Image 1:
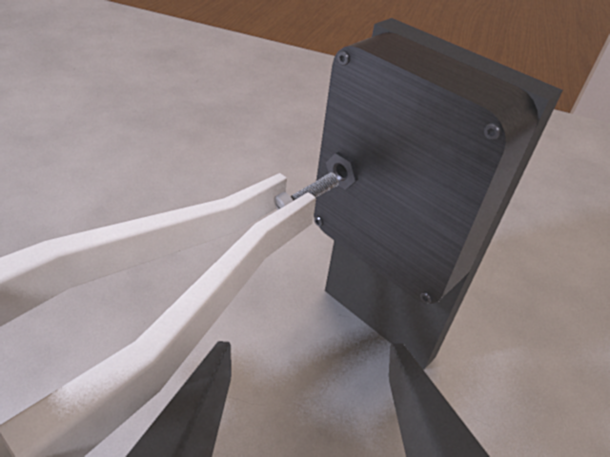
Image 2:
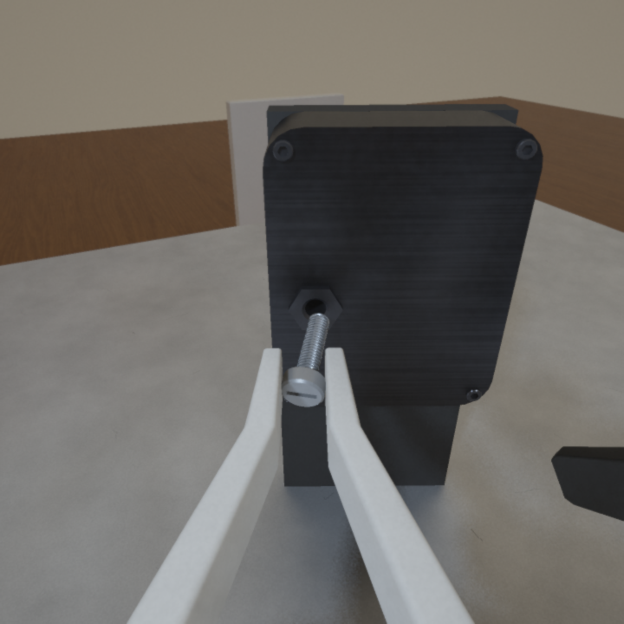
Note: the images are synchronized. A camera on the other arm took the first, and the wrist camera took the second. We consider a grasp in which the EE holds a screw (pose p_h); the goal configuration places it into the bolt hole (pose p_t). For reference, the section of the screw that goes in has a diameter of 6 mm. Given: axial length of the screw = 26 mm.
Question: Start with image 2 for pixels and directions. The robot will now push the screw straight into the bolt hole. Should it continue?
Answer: Not yet. Tilt the screw's rear end 12° right and 14° to the near side, pivoting on its leading end. Shift the screw 1 mm left and 1 mm to the near side. Then guide it straight in.
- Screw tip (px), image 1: (334, 178)
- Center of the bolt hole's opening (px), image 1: (340, 171)
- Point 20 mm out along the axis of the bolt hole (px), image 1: (306, 191)
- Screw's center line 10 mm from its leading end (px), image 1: (314, 190)
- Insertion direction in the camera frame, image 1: [0.69, -0.44, 0.57]
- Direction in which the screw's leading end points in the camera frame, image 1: [0.82, -0.49, 0.29]
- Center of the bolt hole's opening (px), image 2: (315, 310)
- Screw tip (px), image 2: (319, 320)
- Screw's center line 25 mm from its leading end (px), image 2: (302, 391)
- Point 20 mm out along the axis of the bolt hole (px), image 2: (316, 350)
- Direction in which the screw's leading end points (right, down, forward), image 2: [0.19, -0.69, 0.70]
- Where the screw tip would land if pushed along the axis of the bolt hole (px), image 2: (319, 311)
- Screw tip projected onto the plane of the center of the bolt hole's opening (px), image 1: (341, 174)
